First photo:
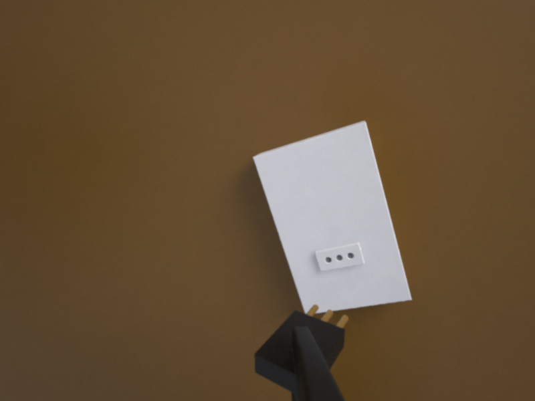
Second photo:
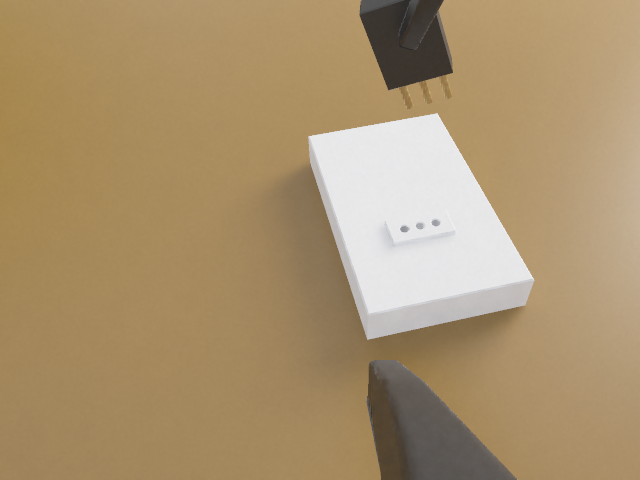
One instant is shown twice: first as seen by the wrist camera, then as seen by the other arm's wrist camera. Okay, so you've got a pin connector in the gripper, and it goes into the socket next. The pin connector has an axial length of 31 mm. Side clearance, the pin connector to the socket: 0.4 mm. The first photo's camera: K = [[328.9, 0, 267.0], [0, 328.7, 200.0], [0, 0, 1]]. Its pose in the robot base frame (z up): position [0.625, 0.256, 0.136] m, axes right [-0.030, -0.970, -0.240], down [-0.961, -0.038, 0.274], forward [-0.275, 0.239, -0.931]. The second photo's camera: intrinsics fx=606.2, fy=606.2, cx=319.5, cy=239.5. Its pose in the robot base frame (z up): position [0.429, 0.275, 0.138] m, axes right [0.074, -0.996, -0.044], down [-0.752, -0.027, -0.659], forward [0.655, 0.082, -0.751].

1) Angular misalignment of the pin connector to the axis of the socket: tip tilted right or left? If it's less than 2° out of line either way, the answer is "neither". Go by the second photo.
right
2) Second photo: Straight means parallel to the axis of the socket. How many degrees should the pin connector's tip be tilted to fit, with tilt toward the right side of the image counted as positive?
-20°
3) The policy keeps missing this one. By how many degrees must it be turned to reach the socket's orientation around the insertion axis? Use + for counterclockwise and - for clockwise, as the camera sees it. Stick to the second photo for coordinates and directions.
19°
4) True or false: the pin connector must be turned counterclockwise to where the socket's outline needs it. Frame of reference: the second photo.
True
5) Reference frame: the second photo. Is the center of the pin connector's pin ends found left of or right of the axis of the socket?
left
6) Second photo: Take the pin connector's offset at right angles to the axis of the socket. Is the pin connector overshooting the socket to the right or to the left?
left
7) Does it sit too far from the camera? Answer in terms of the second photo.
Yes.
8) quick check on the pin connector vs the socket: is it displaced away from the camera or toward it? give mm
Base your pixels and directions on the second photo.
away from the camera, 2.1 mm
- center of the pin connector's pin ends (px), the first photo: (330, 312)
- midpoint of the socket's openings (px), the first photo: (339, 258)
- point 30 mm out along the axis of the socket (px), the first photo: (336, 294)
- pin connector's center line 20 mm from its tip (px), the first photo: (300, 350)
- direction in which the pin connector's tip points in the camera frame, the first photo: [0.55, -0.26, 0.79]
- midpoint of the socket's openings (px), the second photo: (420, 225)
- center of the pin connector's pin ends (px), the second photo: (428, 101)
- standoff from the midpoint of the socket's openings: 44.8 mm
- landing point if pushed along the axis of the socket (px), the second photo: (416, 220)
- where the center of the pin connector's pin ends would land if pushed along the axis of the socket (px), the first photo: (336, 253)
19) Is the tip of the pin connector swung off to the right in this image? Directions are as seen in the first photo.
Yes.
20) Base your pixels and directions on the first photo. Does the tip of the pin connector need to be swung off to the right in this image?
No.
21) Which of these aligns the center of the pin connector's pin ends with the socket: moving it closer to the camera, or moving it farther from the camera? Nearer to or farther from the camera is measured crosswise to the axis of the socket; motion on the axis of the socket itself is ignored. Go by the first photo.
farther
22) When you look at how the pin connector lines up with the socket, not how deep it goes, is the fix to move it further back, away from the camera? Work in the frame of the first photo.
Yes
